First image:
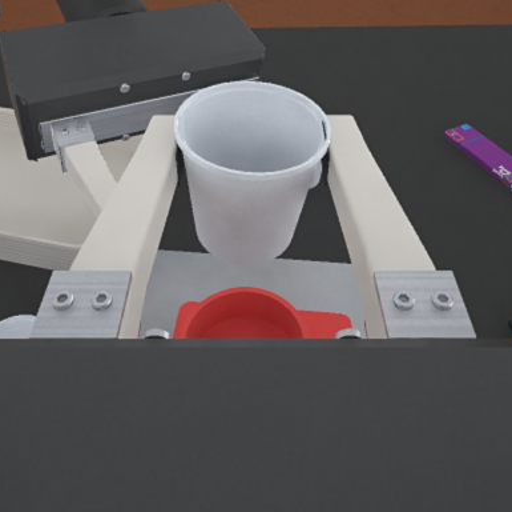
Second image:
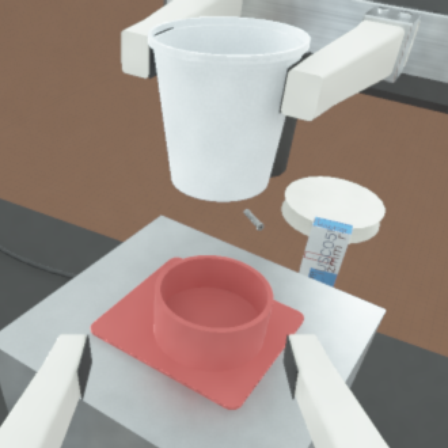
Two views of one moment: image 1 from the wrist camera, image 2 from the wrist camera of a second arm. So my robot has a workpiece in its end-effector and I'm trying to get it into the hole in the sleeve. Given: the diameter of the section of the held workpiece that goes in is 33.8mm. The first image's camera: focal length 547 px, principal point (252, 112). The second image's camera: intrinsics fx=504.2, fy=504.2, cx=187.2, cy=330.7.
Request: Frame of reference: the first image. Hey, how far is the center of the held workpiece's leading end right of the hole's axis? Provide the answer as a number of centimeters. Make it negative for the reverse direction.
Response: 0.08
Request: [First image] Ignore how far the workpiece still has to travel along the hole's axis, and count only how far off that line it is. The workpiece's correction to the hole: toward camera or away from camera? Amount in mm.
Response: Toward camera, 7.9 mm.
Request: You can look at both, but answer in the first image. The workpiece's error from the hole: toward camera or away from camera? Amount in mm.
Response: Away from camera, 7.9 mm.
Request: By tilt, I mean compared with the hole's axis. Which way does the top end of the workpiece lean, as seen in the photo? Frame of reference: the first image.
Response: Right
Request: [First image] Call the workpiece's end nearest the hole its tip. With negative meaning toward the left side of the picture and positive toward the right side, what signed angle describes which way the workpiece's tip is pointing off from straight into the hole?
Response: -4°
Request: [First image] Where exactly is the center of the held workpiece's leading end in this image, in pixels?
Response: (244, 226)
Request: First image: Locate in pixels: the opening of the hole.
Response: (244, 341)
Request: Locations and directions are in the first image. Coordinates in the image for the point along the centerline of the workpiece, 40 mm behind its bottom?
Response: (251, 135)
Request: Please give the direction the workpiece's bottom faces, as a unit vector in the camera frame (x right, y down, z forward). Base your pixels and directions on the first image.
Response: [-0.06, 0.82, 0.57]
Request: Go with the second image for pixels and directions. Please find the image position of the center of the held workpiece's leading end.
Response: (219, 178)
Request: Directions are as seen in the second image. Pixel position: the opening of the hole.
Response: (214, 290)
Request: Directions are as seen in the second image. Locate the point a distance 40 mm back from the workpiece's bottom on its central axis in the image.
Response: (227, 52)
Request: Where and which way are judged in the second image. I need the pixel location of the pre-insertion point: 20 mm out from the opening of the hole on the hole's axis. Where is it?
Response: (219, 253)
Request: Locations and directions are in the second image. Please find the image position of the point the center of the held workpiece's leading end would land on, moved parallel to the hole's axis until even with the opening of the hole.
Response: (205, 299)
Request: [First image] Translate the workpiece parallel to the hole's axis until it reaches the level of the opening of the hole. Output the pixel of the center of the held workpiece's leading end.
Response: (245, 324)
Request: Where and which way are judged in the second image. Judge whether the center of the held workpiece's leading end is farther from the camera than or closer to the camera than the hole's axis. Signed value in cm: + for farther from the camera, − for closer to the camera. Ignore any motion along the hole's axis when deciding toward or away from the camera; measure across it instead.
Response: -0.71
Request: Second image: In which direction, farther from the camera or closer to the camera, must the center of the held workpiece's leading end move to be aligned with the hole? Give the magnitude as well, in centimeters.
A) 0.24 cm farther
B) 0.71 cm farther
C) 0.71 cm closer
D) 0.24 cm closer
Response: B
